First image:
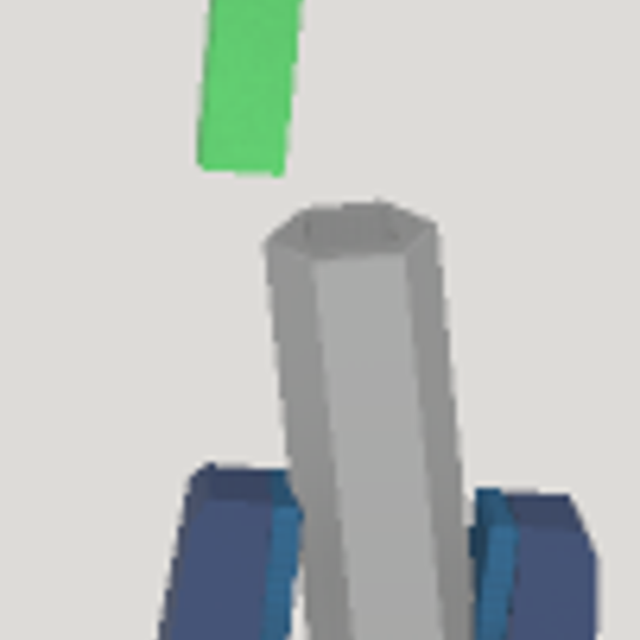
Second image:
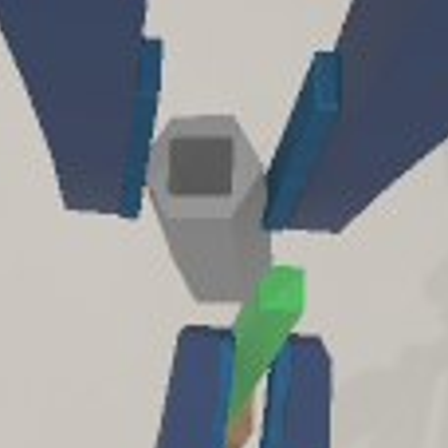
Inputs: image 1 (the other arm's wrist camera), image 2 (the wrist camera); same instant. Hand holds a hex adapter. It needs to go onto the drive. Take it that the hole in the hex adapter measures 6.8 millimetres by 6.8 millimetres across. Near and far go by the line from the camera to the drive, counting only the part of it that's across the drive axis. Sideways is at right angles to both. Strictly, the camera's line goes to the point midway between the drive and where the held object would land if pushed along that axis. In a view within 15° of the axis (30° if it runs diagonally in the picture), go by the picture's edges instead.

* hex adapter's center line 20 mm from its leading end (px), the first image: (375, 476)
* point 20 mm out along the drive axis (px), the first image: (216, 398)
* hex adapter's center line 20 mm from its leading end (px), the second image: (211, 212)
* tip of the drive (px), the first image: (239, 156)
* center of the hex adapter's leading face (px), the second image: (222, 261)

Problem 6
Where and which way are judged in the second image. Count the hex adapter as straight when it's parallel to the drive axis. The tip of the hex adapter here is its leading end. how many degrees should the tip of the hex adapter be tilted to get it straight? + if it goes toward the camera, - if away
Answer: +8°
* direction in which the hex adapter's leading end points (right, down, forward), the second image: [0.20, 0.35, 0.92]
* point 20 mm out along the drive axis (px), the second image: (311, 233)
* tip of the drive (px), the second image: (282, 287)
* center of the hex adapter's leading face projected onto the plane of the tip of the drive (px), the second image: (217, 275)
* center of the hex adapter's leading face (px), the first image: (349, 229)

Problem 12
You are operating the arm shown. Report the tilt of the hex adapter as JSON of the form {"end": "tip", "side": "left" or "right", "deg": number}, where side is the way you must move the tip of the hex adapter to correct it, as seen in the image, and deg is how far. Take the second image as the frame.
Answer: {"end": "tip", "side": "left", "deg": 9}
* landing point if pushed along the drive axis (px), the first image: (357, 161)
